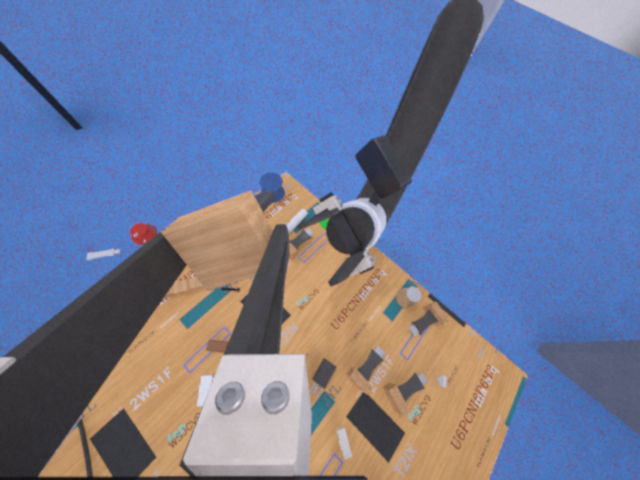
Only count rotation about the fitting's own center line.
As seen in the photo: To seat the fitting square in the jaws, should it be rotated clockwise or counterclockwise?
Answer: clockwise
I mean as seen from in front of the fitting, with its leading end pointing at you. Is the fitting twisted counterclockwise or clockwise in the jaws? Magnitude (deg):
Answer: clockwise, 19°
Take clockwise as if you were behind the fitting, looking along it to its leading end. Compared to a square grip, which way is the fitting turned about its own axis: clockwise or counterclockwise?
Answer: counterclockwise
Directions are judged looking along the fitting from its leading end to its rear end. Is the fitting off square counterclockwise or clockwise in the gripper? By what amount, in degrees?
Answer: clockwise, 19°
